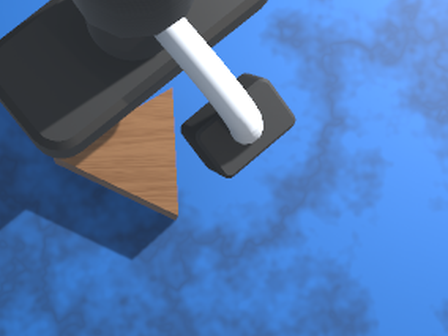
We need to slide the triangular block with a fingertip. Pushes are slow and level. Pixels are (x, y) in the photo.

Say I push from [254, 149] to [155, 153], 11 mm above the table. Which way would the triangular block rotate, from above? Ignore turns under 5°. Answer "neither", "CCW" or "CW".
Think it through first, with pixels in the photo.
In the photo, it goes mostly left.
The center of mass is at [134, 156].
The push's line passes through the center of mass.
Pushing left, through the center of mass, slides it with almost no turn.
Answer: neither
